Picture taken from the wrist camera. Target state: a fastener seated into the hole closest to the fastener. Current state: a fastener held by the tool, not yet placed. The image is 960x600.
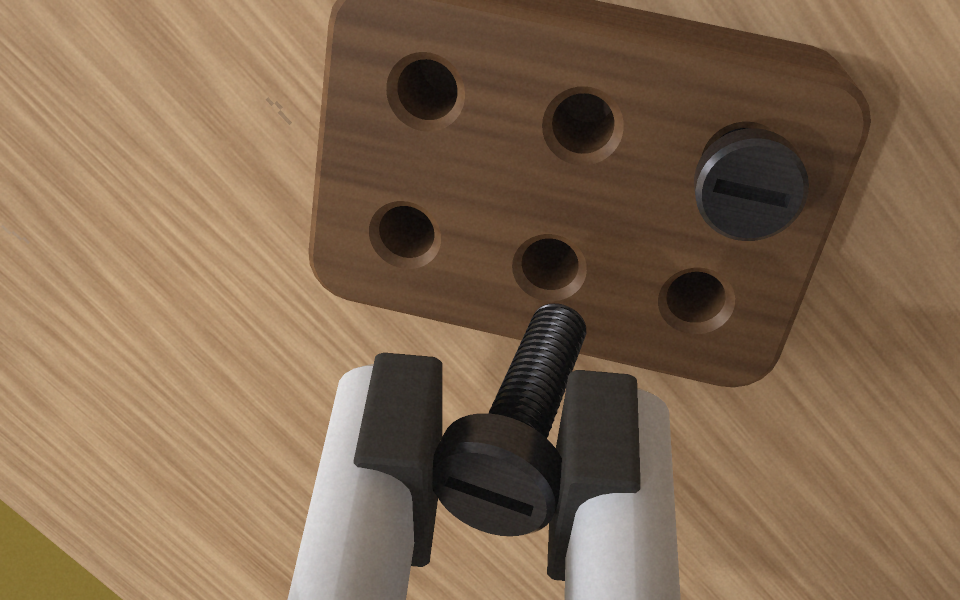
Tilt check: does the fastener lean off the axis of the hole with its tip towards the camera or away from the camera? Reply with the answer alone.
Towards

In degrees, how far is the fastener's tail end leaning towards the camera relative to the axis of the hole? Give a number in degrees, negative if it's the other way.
-11

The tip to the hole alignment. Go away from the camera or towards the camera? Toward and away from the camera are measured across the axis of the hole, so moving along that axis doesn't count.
Away

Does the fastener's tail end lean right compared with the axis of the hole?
No

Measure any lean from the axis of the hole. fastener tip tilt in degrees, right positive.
9

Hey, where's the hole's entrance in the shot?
(549, 268)

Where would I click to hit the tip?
(559, 324)

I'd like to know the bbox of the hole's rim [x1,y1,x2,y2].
[520, 242, 577, 293]

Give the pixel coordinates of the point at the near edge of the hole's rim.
(553, 242)

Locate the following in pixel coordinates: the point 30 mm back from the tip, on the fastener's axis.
(492, 486)

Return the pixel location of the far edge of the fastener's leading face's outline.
(556, 345)

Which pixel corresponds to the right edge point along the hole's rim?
(577, 273)

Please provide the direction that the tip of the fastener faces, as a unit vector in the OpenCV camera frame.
[0.32, -0.59, 0.74]

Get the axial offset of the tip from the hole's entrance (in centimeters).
2.59 cm

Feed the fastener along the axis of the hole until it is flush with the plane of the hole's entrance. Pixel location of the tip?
(572, 246)

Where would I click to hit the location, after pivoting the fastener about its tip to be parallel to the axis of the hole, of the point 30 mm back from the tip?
(538, 458)
